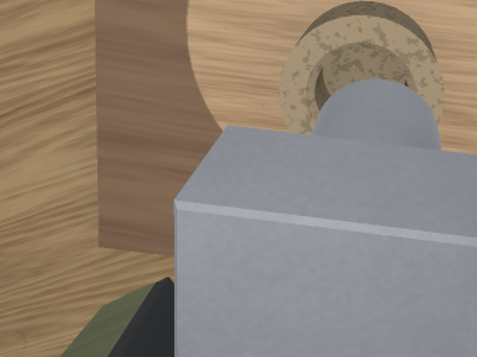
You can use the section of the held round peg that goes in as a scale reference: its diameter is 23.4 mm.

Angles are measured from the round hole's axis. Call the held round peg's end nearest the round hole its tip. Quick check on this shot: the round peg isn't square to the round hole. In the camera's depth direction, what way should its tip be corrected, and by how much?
Away from the camera, 3°

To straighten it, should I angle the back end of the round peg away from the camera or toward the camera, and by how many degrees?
Toward the camera, 3 degrees

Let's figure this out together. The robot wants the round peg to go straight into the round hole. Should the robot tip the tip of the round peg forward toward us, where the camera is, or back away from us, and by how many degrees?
Back away from us, 3 degrees.

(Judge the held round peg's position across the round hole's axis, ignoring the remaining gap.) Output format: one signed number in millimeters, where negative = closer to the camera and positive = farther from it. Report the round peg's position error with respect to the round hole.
-3.2

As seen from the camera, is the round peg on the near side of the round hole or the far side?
near

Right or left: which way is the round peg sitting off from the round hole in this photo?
right

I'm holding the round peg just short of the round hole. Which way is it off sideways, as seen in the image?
Right.
